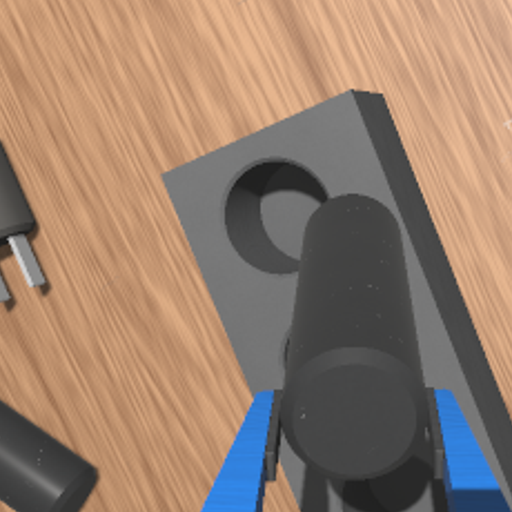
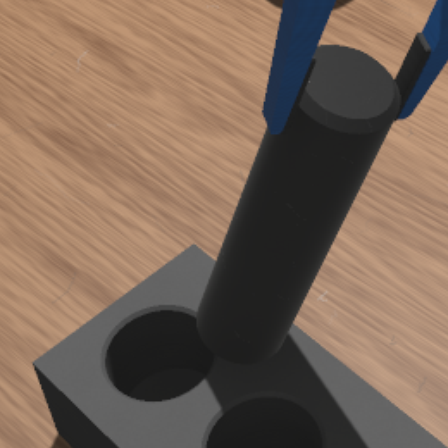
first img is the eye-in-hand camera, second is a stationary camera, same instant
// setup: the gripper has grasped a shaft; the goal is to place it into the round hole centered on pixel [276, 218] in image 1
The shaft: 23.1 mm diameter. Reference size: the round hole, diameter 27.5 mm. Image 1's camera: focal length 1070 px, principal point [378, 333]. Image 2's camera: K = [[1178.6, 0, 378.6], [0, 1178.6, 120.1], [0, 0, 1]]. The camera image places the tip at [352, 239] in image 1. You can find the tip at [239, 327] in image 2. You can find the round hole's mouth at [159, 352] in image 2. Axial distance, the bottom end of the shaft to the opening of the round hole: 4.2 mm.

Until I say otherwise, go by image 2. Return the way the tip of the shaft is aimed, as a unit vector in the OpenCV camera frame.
[-0.31, 0.63, 0.71]
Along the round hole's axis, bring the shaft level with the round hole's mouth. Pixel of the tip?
[241, 336]
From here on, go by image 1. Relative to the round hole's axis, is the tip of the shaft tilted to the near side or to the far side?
far side
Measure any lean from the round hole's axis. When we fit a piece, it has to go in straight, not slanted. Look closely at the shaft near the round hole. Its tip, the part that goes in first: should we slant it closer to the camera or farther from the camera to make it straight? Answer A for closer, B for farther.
A
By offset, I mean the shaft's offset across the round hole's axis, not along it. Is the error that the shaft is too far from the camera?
No
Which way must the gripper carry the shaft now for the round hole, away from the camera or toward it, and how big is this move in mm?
Away from the camera, 18 mm.
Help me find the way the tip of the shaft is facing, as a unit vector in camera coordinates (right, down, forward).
[-0.03, -0.38, 0.93]
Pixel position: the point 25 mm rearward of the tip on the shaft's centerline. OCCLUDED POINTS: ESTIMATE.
[352, 274]
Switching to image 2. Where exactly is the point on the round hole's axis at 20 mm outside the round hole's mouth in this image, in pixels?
[148, 303]
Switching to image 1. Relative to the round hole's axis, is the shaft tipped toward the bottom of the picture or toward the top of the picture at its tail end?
down
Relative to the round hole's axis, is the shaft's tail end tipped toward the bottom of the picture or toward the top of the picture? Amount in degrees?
15.2° down
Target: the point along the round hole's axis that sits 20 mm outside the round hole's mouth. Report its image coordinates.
[247, 225]
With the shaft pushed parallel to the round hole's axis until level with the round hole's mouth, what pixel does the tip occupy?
[357, 237]
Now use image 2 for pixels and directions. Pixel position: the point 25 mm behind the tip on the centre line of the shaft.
[263, 273]
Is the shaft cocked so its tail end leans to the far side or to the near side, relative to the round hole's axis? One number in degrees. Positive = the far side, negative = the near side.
-9.0
